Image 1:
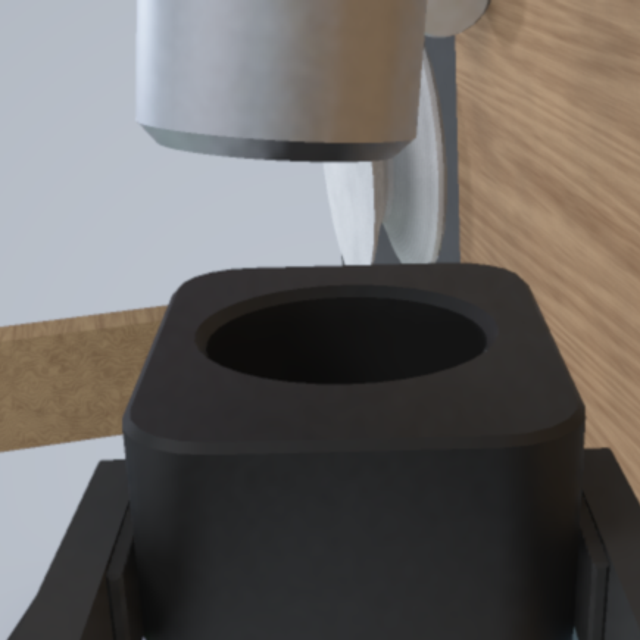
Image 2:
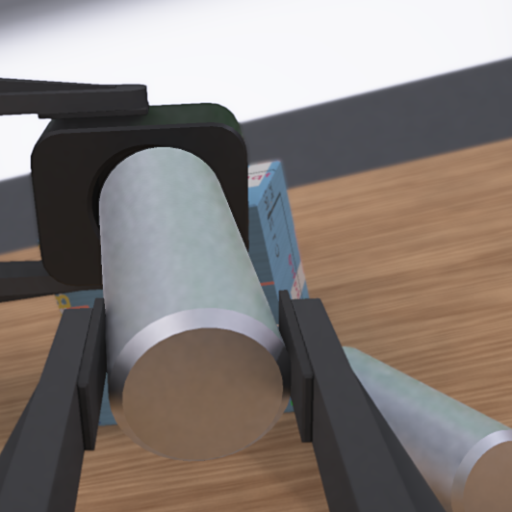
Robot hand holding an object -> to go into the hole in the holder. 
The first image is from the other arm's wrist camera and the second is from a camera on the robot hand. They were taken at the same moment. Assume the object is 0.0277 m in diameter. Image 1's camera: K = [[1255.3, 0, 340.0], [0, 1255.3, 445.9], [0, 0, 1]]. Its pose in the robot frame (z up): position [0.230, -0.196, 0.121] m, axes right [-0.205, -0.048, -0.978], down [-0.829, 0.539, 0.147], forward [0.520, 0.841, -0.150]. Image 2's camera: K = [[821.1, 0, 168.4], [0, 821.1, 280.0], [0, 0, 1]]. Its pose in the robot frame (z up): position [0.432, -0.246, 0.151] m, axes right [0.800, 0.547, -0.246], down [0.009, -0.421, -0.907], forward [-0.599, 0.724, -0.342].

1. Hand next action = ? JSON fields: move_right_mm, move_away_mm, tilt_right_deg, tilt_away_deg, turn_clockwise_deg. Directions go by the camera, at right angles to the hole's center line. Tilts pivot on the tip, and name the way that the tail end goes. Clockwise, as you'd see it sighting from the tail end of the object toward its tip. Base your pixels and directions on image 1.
{"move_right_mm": 6.4, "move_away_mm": -3.6, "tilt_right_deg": -5, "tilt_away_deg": -5, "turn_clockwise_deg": 0}
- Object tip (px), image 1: (276,147)
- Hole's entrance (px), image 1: (346,329)
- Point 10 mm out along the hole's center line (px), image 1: (343,233)
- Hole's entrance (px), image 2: (149,206)
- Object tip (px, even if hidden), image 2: (160,203)
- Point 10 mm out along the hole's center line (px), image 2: (148,219)
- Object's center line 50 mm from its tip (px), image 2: (185,317)
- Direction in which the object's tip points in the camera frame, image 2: [-0.09, -0.47, 0.88]
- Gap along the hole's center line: 18.0 mm
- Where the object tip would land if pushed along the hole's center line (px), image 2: (162,180)
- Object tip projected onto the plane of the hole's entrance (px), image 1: (284,320)
